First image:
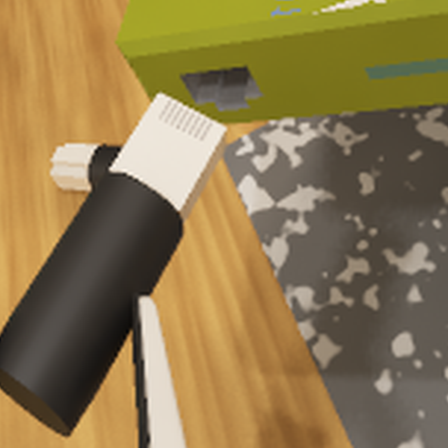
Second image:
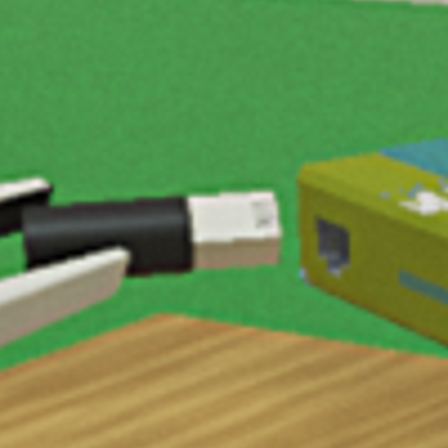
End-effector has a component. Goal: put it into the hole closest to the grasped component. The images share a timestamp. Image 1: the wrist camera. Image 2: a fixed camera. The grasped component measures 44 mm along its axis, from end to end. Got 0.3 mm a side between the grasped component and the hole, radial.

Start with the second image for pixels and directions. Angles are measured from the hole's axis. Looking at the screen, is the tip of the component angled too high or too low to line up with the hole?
Too low

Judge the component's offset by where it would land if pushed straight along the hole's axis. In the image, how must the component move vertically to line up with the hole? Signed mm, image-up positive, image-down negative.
-4.1 mm

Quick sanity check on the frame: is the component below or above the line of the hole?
Above

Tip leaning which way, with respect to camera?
Toward the camera.

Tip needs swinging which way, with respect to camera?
Away from the camera.
